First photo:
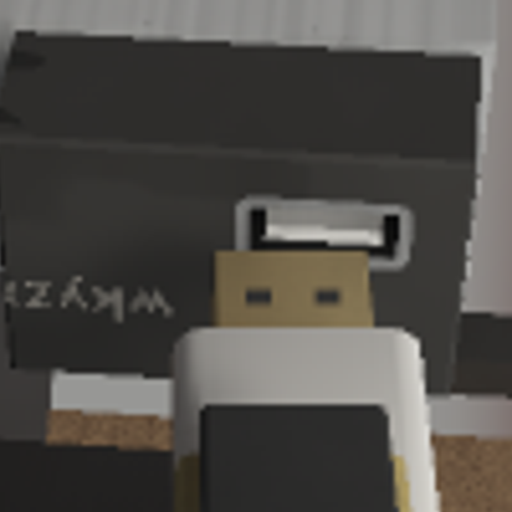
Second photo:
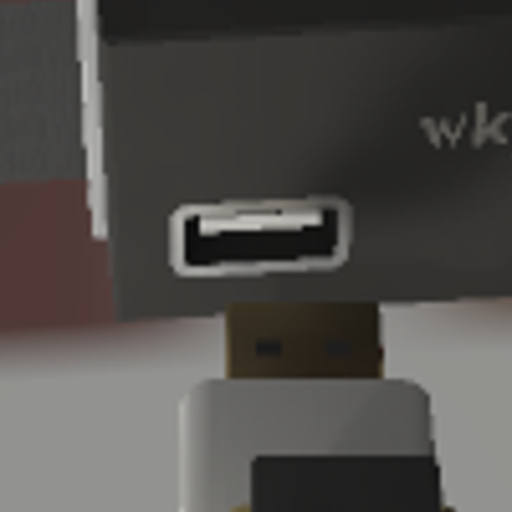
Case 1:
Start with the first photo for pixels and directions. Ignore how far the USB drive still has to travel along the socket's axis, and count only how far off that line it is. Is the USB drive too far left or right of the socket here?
left
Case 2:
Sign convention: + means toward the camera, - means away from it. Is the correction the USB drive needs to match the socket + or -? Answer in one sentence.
The correction is -.
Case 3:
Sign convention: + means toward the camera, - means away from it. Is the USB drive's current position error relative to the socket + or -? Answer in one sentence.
The error is +.
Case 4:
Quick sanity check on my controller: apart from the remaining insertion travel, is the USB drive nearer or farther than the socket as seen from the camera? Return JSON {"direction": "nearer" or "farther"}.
{"direction": "nearer"}
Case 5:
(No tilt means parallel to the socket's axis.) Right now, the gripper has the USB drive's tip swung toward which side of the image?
Left
